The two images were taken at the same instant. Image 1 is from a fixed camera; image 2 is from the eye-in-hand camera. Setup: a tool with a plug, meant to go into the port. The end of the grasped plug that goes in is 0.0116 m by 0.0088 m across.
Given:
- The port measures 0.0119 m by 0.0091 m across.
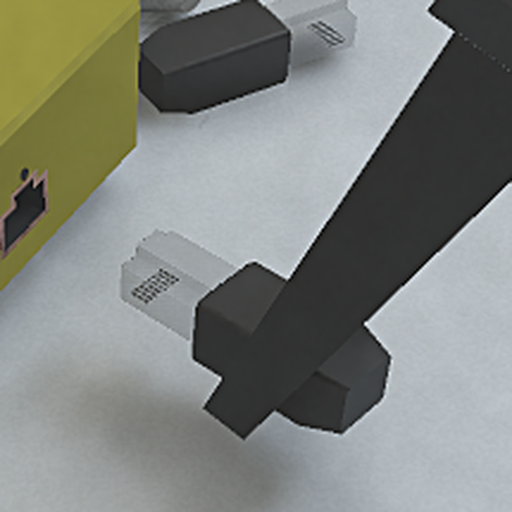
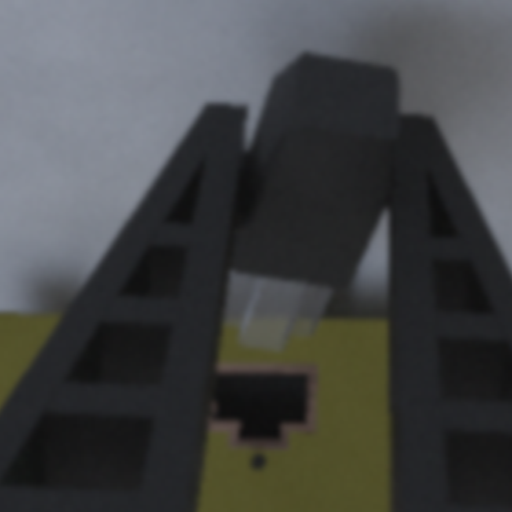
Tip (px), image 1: (144, 263)
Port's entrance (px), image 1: (24, 214)
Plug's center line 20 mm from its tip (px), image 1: (247, 325)
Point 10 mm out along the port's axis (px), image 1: (78, 236)
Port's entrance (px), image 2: (261, 397)
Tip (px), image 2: (264, 305)
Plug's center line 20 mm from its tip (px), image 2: (301, 211)
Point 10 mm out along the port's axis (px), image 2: (262, 357)
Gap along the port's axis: 21.9 mm
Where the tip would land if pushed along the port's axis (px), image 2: (261, 396)
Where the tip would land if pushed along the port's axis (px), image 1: (24, 215)

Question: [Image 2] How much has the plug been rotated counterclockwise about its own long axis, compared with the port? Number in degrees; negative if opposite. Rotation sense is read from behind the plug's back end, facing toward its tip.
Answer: -2

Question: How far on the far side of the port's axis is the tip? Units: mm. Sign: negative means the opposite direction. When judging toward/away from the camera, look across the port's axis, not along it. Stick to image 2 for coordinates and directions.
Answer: 0.1

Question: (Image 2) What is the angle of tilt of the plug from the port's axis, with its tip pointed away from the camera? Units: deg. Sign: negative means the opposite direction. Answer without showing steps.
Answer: 0

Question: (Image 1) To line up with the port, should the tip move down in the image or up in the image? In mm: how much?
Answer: 0.1 mm up
